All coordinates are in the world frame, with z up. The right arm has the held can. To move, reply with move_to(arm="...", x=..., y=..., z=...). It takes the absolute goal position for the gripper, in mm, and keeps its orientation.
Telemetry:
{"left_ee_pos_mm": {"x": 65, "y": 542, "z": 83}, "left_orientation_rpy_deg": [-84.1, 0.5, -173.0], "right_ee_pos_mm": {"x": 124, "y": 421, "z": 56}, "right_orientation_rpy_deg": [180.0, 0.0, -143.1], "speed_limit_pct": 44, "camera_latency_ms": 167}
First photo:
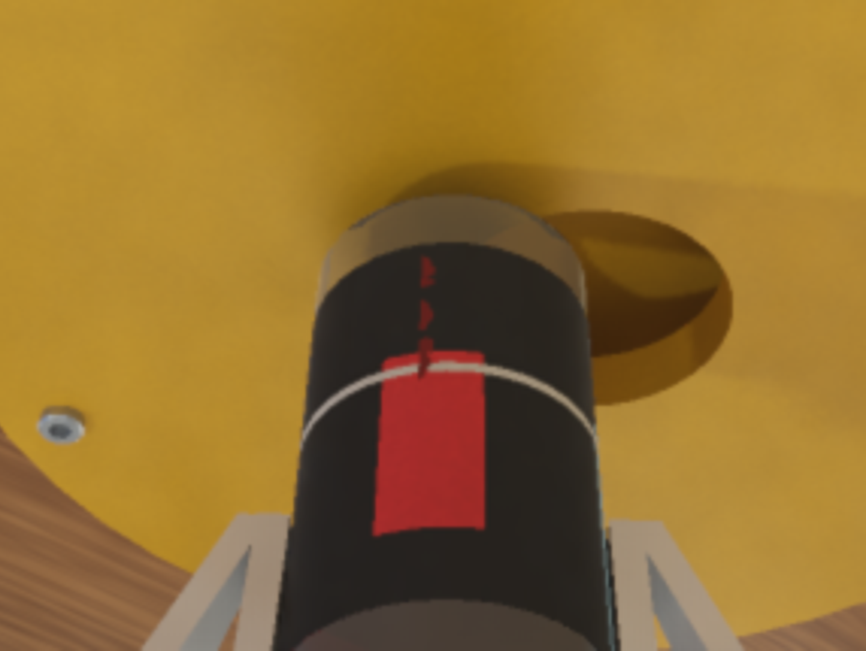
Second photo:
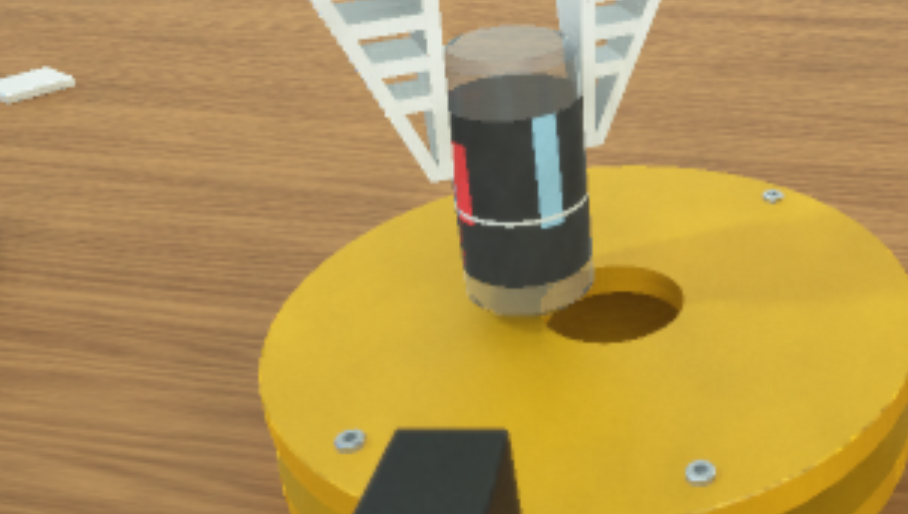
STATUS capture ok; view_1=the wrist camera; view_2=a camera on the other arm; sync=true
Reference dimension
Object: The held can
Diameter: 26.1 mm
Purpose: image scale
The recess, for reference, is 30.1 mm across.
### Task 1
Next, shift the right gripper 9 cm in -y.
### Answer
move_to(arm="right", x=124, y=331, z=56)
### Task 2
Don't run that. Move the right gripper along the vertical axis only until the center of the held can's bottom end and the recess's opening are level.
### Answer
move_to(arm="right", x=124, y=421, z=53)
